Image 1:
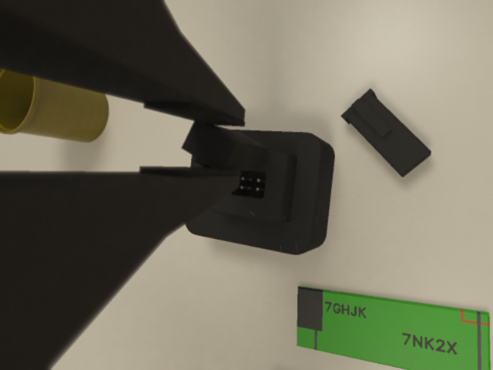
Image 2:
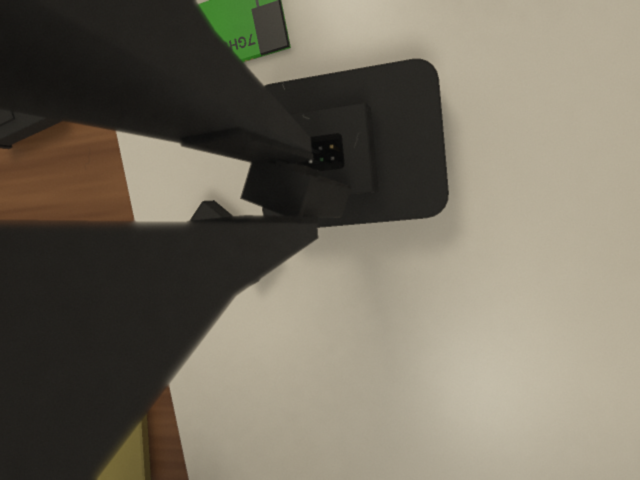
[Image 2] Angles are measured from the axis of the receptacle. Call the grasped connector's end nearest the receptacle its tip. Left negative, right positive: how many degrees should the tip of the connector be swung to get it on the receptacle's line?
-6.6°
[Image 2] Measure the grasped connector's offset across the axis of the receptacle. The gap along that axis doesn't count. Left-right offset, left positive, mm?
-1.9 mm
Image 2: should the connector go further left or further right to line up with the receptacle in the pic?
further left
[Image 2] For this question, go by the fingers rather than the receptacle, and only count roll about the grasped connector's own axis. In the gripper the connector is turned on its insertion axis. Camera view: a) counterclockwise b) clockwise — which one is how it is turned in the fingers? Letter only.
b
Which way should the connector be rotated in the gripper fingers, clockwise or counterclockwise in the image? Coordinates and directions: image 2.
Counterclockwise
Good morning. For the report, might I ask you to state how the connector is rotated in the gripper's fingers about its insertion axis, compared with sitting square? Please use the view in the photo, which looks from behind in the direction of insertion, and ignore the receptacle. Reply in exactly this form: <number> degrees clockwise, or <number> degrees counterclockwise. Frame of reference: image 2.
24.4 degrees clockwise
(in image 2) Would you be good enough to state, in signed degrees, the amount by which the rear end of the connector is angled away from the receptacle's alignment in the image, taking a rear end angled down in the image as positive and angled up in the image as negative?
-3.6°
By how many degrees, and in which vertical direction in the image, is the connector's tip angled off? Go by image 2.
3.6° down
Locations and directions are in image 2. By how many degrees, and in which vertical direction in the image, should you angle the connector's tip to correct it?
3.6° up
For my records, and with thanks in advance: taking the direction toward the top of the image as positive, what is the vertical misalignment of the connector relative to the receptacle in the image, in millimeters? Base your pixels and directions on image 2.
-10.8 mm
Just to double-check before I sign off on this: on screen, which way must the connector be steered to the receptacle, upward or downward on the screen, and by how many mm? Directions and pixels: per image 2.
Upward, 10.8 mm
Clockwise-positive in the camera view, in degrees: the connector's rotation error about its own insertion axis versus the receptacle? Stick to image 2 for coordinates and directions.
24.4°
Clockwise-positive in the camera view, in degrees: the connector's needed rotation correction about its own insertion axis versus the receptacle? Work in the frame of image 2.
-24.4°
